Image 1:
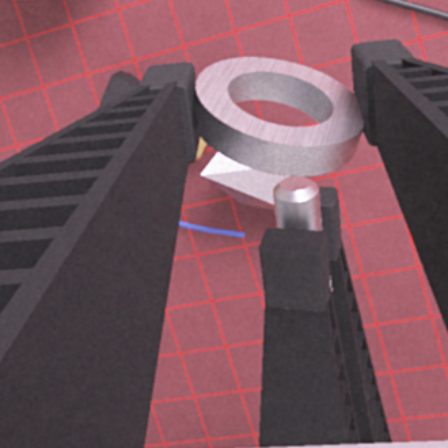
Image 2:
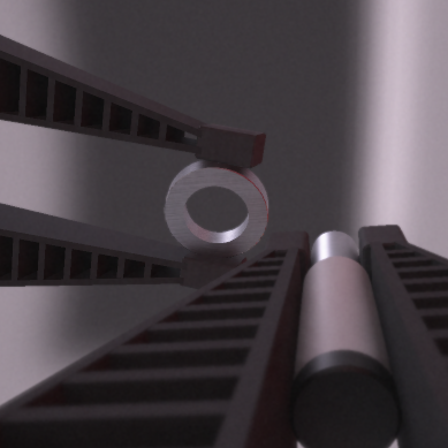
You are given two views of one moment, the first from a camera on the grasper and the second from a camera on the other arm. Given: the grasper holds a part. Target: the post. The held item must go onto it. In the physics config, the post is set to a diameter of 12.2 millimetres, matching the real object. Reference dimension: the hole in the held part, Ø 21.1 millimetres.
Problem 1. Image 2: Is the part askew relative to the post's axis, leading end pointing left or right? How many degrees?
9° right
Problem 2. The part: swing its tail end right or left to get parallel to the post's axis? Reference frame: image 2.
Right
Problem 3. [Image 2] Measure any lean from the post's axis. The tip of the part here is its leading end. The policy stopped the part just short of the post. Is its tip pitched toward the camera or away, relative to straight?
Its tip is pitched away from the camera.
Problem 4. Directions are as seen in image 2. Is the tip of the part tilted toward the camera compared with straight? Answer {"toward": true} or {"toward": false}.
{"toward": false}
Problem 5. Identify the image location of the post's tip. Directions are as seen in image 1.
(295, 183)
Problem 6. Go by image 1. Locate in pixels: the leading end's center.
(273, 126)
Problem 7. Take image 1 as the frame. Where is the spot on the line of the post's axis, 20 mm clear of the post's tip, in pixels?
(288, 114)
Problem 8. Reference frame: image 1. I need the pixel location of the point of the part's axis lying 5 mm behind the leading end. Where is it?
(278, 105)
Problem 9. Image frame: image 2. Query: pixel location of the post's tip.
(334, 251)
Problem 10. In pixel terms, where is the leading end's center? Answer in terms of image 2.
(216, 215)
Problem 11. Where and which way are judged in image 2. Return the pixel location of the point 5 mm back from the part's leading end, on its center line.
(217, 207)
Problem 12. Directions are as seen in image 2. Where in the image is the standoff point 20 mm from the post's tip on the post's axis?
(333, 234)
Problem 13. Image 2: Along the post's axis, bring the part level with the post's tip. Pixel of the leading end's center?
(195, 241)
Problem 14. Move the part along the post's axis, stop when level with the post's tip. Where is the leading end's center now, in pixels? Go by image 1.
(288, 269)
